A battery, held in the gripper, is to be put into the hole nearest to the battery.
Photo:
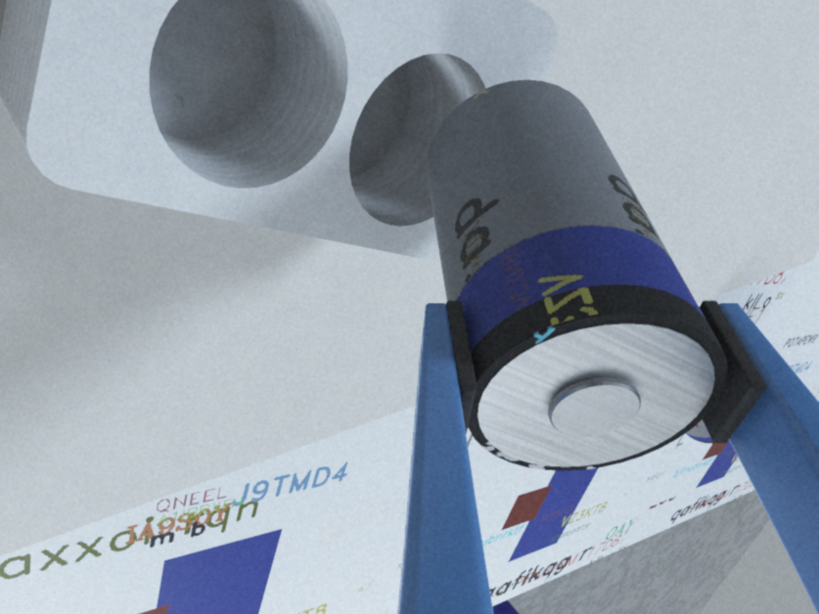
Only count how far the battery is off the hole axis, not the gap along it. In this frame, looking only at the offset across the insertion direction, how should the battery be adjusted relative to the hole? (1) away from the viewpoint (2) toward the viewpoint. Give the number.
2
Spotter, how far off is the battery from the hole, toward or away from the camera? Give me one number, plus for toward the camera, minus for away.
-11.4 mm
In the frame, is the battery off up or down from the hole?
up
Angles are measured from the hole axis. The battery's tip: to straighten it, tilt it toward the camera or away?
Toward, by 23°.
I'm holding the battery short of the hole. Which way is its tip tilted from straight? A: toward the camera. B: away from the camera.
B
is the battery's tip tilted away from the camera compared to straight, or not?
yes
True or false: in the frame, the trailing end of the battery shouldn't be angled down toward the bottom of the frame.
True
